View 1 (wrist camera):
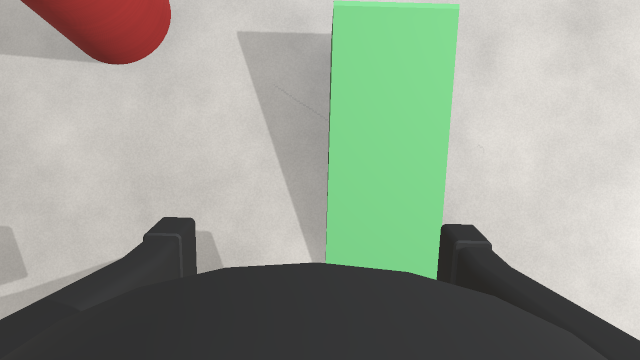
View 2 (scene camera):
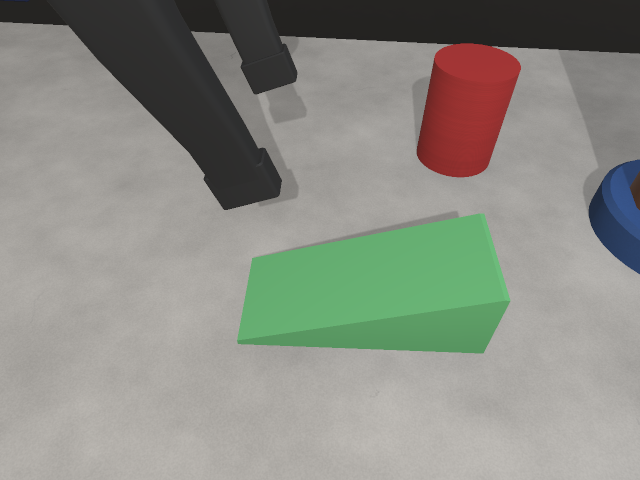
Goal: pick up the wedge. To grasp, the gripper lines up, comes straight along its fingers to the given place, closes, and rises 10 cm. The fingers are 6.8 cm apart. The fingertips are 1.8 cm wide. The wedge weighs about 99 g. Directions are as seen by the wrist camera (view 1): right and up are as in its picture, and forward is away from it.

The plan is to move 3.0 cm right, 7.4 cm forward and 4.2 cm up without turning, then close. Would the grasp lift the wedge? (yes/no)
yes

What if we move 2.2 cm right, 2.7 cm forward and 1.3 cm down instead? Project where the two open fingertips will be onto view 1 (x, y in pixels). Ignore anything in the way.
(282, 279) and (484, 284)

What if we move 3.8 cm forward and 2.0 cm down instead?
(222, 292) and (411, 296)

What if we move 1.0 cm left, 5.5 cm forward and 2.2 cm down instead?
(207, 286) and (379, 291)
